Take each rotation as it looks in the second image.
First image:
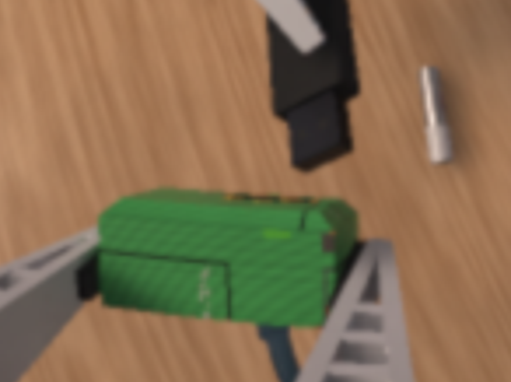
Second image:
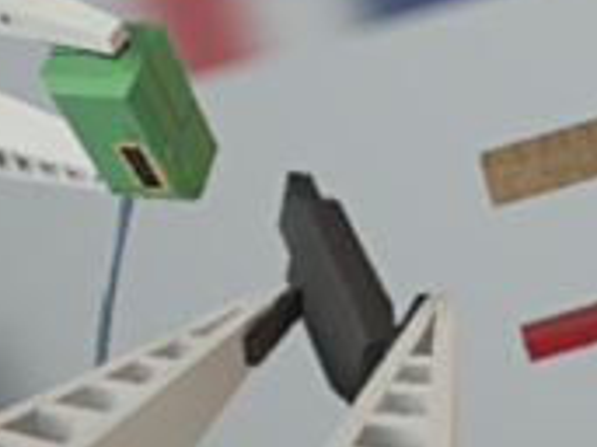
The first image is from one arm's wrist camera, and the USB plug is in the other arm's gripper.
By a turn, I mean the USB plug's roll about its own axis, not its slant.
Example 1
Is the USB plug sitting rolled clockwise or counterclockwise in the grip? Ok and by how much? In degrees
clockwise, 22°

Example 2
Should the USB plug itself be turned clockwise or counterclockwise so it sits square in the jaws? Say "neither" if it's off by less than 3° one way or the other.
counterclockwise
